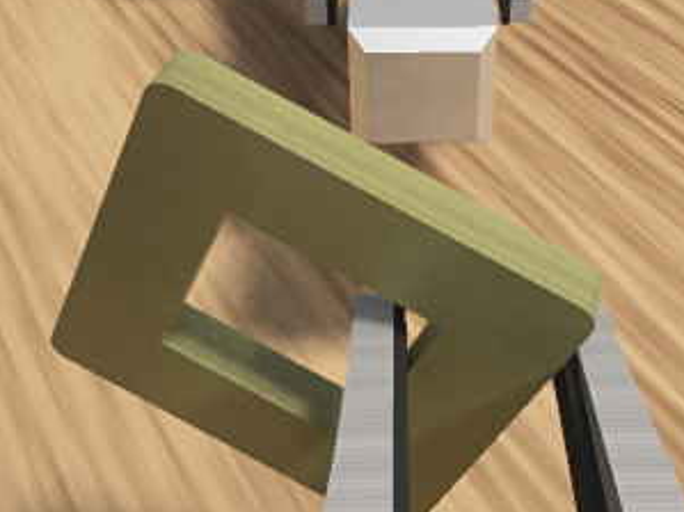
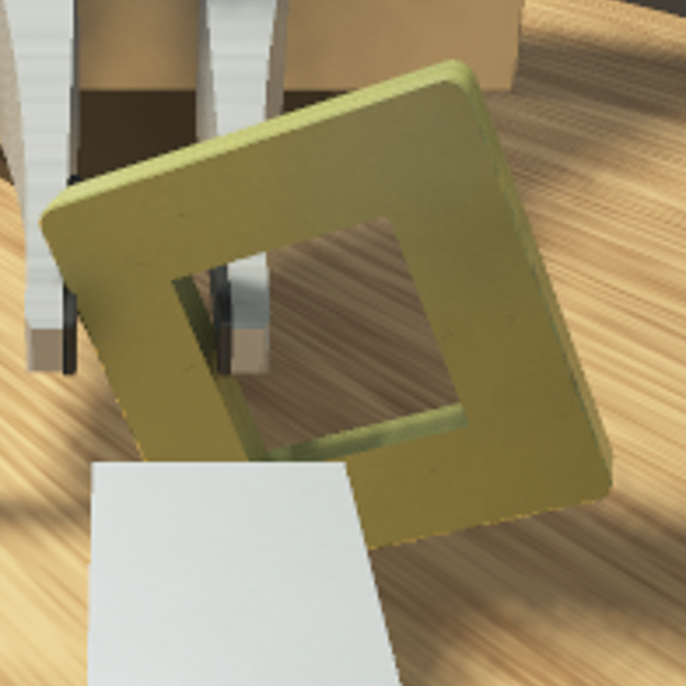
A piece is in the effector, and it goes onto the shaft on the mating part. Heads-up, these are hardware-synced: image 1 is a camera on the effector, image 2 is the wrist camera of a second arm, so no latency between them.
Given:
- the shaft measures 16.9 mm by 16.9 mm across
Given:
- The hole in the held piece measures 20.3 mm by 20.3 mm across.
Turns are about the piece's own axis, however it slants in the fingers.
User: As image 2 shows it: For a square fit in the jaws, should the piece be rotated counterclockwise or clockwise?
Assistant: Clockwise
